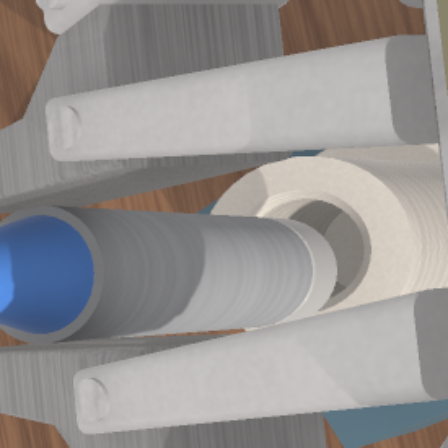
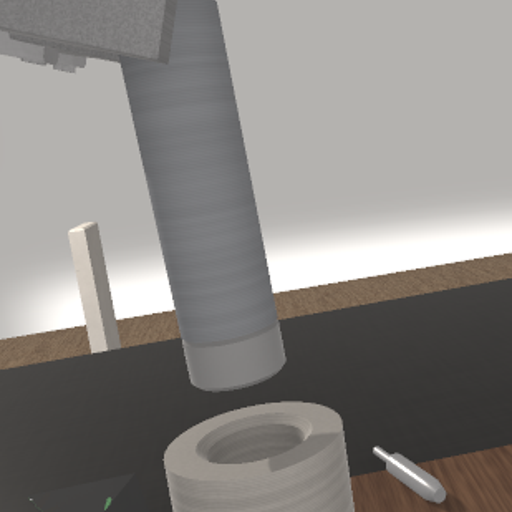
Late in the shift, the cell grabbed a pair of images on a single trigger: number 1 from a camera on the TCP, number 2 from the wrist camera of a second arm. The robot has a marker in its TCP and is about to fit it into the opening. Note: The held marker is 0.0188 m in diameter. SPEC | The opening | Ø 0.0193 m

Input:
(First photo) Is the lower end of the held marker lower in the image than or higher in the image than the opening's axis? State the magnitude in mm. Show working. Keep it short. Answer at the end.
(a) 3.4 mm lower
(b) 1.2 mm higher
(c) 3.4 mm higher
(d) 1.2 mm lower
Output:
Leading end at (277, 272), opening at (298, 251)
Gap along the axis ≈ 12.0 mm
Pushed straight in, it lands at (310, 269)
Its miss has a component of 18.7 px toward the bottom of the picture
Scale that way ≈ 5.48 px/mm
Offset = 18.7 / 5.48 = 3.4 mm
=> a
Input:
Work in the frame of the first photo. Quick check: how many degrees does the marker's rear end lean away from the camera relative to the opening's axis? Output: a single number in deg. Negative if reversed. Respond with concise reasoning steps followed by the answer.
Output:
Leading end at (277, 272)
50 mm back along its center line: (120, 273)
If it were straight, that would be at (109, 284)
The difference has a component of 10.8 px nearer to the camera
At about 6.47 px/mm, that's 10.8 / 6.47 = 1.7 mm
Its rear end leans asin(1.7 / 50) = 2° that way, so its leading end points further from the camera
=> -2
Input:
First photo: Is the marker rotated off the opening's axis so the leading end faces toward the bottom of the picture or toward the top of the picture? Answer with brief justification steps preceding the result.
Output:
Leading end at (277, 272)
50 mm back along its center line: (120, 273)
If it were straight, that would be at (109, 284)
The difference has a component of 9.8 px toward the top of the picture
At about 6.75 px/mm, that's 9.8 / 6.75 = 1.5 mm
Its rear end leans asin(1.5 / 50) = 2° that way, so its leading end points toward the bottom of the picture
=> Down
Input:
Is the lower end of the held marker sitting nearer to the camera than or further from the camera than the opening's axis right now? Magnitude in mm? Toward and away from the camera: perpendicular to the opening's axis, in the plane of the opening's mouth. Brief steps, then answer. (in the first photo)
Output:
The first photo: leading end at (277, 272), opening at (298, 251)
The second photo: leading end at (239, 374), opening at (255, 436)
Let g be the gap along the axis, d the offset away from the first photo's camera, and s the offset downward in the first photo
s ≈ 3.4 mm
In the first photo it looks 3.1 mm out along the axis: 0.4 g + 0.92 d - 0.02 s = 3.1
In the second photo it looks 12.5 mm out along the axis: 0.92 g - 0.09 d + 0.37 s = 12.5
Solving: g = 12.0 mm, d = -1.8 mm
=> 1.8 mm nearer
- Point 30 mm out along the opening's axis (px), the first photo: (210, 256)
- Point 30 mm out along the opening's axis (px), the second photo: (231, 289)
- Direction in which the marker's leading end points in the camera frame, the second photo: [0.15, 0.97, 0.19]
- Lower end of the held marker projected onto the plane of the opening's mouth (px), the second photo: (249, 430)
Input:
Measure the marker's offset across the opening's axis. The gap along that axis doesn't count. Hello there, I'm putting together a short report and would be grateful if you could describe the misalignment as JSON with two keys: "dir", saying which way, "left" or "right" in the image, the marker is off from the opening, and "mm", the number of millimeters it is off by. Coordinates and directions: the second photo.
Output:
{"dir": "left", "mm": 0.9}
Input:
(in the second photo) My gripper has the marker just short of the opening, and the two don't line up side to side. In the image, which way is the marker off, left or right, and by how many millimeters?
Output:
Left, 0.9 mm
